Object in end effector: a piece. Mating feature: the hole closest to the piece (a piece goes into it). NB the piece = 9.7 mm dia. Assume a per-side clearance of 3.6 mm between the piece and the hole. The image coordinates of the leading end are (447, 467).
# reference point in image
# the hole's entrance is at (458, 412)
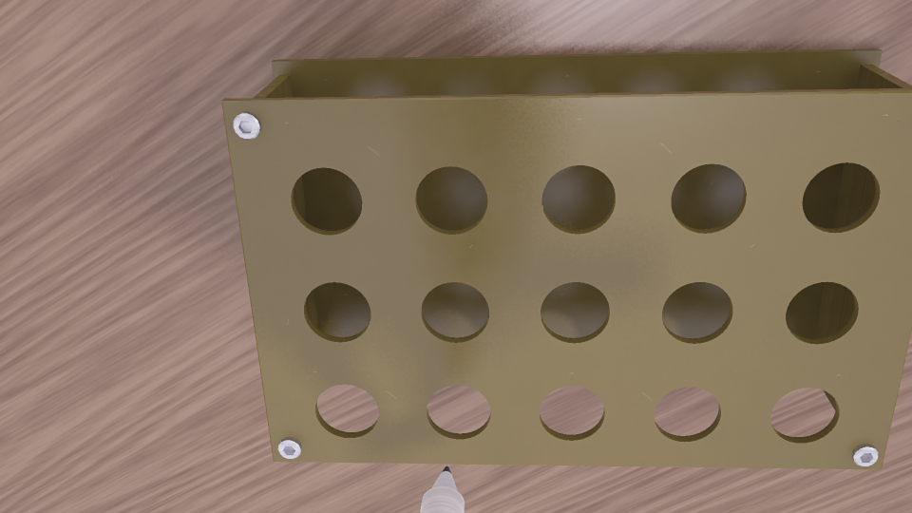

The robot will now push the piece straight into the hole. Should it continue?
Yes. It's lined up and straight, so guide it straight in.
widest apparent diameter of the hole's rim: 65 px
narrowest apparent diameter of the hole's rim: 54 px
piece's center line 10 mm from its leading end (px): (444, 495)
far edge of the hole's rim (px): (455, 439)
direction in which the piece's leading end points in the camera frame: [0.06, -0.41, 0.91]
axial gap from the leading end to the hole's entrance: 20.7 mm
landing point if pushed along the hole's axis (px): (452, 417)
